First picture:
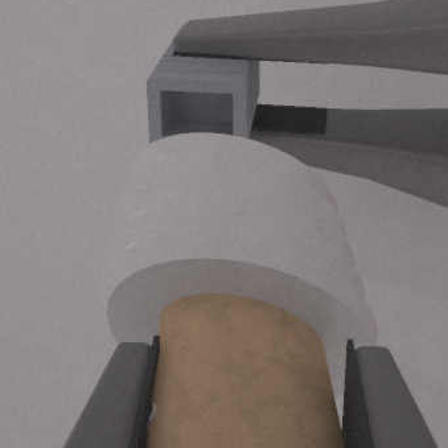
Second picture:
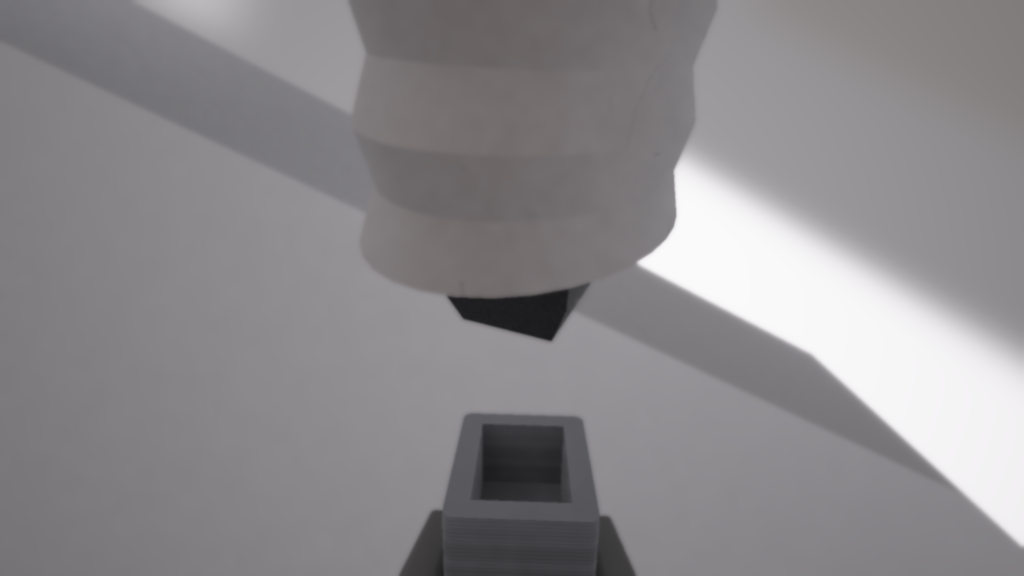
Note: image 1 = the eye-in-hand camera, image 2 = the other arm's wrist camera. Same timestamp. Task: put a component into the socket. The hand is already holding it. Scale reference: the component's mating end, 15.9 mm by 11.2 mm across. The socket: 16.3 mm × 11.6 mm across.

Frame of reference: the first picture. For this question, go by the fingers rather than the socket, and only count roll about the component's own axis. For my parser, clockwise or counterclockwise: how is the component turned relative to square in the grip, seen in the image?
clockwise
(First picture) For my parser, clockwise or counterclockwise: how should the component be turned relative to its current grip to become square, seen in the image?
counterclockwise
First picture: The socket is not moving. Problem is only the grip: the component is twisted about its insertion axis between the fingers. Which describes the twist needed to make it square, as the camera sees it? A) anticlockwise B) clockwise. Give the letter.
A
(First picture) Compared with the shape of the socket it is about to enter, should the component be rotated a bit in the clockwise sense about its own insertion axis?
No
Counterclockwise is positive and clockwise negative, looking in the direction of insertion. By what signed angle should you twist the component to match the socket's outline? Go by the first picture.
+20°
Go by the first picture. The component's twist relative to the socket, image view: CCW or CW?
CW
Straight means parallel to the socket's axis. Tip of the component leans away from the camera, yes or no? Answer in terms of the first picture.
Yes
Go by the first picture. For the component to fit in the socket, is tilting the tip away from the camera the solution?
No
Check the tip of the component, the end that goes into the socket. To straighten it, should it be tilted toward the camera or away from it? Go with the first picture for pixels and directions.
Toward the camera
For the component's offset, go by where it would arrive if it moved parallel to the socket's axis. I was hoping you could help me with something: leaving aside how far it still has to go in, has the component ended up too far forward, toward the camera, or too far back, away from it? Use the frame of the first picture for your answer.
forward
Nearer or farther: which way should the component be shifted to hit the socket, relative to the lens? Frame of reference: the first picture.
Farther
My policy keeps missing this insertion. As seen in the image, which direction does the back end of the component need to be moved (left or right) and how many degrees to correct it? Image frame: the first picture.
Left, 8 degrees
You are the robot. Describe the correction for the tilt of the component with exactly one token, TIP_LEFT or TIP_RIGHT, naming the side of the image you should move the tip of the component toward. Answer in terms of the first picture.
TIP_RIGHT
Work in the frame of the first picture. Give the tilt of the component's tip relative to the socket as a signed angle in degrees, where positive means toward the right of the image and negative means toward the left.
-8°
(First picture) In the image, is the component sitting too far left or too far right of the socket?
Right
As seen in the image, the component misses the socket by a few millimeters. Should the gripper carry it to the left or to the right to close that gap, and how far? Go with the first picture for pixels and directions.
To the left, 10.8 mm
